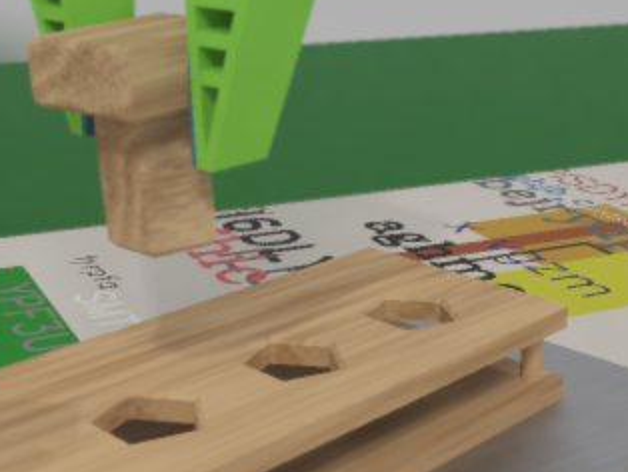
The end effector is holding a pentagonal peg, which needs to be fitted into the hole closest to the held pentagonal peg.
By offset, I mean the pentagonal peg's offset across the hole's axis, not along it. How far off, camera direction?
3.3 mm too far from the camera.
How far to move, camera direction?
3.3 mm toward the camera.
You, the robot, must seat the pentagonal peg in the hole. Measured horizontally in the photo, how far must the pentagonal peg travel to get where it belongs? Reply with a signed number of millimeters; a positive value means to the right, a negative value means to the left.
-4.4 mm
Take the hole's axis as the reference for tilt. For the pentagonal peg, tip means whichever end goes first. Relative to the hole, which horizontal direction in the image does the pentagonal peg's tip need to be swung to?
Left
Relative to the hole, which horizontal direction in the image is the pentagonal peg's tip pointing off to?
Right
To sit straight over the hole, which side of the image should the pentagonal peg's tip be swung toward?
Left
